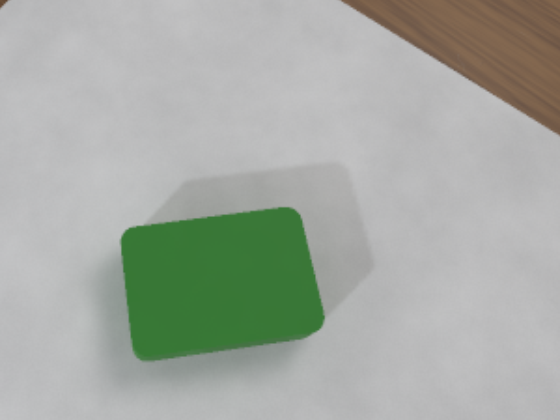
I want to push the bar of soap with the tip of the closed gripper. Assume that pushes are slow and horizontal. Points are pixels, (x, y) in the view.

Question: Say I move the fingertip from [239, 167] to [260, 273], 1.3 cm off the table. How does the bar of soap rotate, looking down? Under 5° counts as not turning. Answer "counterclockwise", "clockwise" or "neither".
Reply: clockwise
